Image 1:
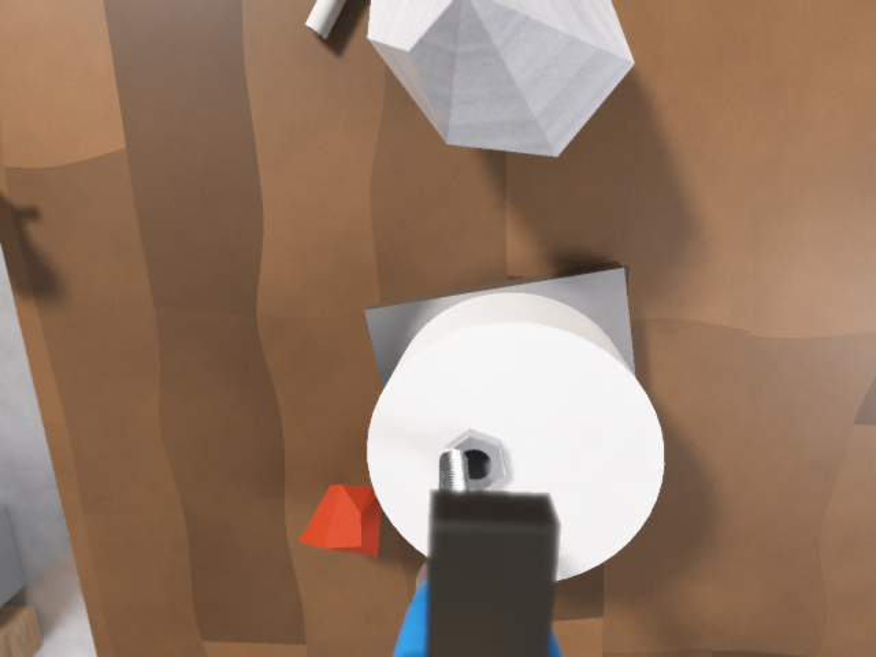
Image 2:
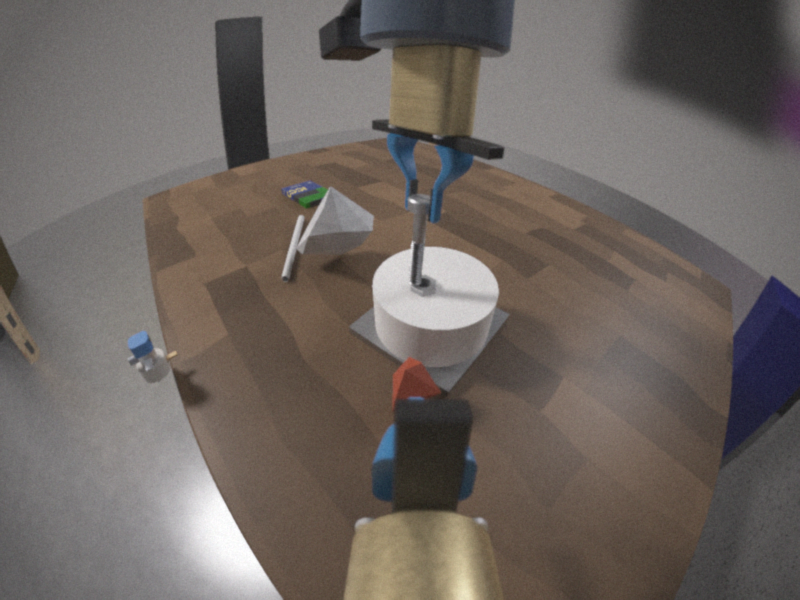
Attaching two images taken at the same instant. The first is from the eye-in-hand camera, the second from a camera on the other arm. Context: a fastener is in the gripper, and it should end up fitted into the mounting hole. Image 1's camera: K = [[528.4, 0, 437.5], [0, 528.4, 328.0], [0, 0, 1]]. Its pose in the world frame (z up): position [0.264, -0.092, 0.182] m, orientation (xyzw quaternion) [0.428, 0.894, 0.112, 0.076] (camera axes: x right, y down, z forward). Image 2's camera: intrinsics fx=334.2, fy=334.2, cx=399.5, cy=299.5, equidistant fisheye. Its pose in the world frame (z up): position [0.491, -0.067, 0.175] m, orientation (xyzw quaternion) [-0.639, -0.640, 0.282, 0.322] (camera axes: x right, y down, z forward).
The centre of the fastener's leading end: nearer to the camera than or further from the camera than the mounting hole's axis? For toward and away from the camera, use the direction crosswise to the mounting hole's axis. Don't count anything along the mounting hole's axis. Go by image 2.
nearer

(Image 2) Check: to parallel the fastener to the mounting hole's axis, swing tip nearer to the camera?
no

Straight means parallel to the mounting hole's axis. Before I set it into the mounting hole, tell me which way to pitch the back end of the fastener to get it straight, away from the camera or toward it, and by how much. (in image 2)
Toward the camera by 6°

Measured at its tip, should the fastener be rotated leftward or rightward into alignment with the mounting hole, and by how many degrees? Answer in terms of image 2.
Rightward, 2°

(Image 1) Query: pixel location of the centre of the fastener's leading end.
(453, 460)

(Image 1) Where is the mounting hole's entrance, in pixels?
(474, 464)

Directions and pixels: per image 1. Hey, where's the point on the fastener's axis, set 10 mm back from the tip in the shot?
(453, 479)

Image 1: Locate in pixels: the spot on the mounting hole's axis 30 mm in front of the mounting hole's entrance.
(467, 534)

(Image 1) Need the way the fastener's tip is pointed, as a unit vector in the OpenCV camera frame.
[0.01, -0.23, 0.97]

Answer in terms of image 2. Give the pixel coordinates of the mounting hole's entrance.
(423, 282)

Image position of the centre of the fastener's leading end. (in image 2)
(414, 281)

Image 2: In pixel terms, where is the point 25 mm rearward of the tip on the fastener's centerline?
(418, 246)

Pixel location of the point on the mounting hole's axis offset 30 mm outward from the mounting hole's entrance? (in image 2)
(426, 243)

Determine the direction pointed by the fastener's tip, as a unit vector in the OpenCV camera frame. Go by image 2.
[-0.05, 0.80, 0.60]

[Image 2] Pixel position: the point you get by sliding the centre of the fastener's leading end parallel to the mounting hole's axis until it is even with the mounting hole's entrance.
(414, 284)

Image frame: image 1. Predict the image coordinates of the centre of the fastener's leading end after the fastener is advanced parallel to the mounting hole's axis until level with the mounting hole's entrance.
(453, 456)
